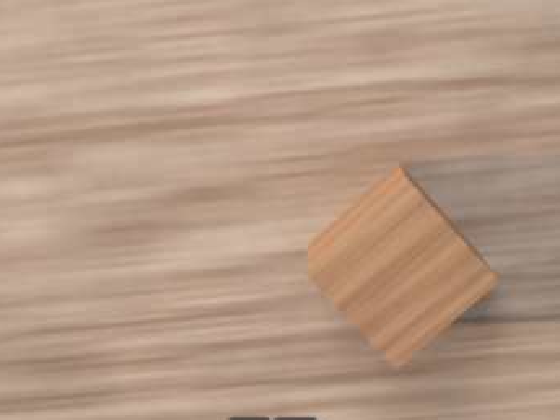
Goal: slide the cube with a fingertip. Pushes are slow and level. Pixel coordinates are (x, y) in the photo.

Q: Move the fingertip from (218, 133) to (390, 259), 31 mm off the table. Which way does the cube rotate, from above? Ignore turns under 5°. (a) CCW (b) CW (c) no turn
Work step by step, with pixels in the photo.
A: In the photo, it goes mostly right.
The center of mass is at (396, 260). Projected to the push's height, it's at (399, 267).
The push's line passes through the center of mass.
Pushing right, through the center of mass, slides it with almost no turn.
Answer: c
